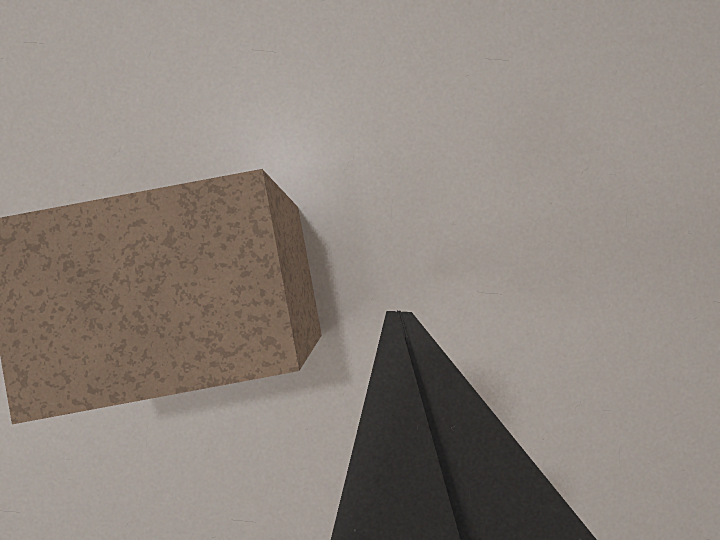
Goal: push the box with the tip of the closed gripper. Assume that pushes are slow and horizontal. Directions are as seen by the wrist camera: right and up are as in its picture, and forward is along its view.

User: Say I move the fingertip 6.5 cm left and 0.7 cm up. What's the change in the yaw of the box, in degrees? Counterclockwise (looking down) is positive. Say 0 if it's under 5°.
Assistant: 0

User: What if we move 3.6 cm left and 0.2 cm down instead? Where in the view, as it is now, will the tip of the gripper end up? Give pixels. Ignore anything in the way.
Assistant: (317, 325)

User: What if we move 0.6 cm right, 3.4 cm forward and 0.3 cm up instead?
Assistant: (401, 305)

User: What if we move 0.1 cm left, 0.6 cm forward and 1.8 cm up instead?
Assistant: (393, 280)

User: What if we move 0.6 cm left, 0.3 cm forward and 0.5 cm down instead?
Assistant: (384, 331)

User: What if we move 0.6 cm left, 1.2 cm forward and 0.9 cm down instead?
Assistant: (382, 334)

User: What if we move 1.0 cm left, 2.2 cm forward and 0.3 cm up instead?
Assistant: (373, 307)
